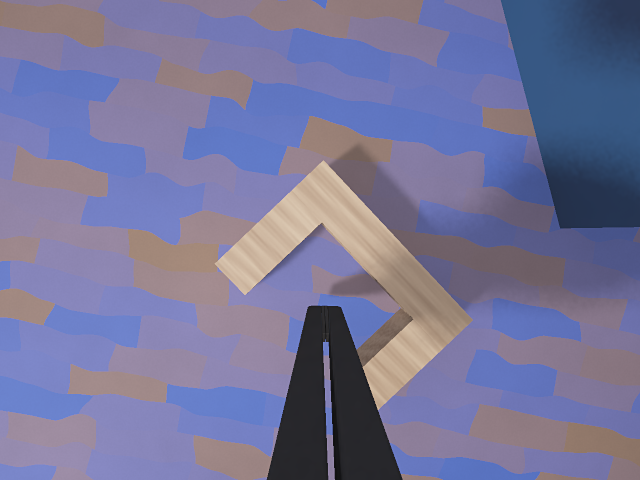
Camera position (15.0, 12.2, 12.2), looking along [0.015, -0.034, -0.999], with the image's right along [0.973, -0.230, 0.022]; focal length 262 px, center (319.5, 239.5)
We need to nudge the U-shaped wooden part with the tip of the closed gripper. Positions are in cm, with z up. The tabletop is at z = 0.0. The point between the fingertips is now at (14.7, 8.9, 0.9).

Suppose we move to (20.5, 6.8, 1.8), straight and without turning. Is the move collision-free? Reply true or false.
false
